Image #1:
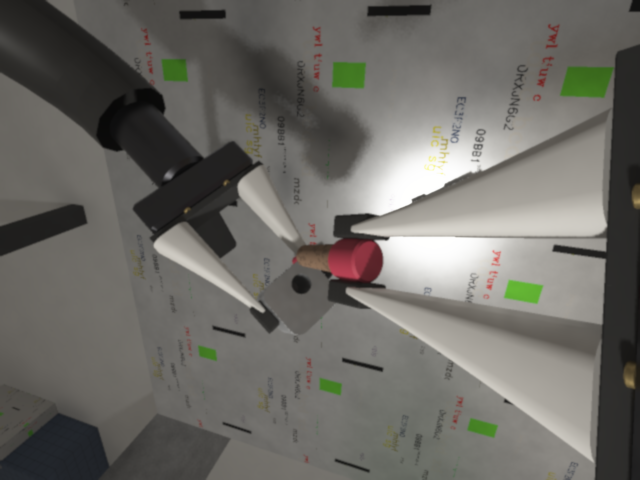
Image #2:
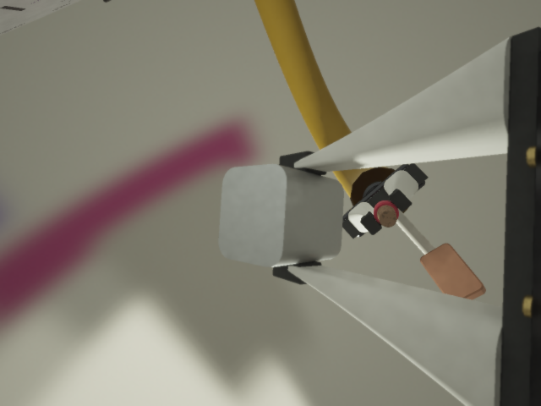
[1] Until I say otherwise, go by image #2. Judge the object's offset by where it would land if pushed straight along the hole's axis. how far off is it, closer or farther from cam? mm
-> closer, 13.4 mm

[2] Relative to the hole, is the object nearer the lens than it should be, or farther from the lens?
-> Nearer

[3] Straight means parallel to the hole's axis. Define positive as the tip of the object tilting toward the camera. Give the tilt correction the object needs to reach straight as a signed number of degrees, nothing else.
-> -23

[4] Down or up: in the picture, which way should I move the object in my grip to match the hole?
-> up

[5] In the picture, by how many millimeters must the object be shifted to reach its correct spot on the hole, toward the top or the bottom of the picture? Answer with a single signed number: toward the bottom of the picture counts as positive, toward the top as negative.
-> -2.1 mm

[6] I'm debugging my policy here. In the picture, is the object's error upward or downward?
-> Downward

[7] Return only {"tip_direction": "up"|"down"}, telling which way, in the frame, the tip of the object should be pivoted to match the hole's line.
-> {"tip_direction": "up"}

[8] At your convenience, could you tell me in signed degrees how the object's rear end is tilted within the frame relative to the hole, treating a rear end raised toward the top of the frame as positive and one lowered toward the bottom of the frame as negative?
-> +7°
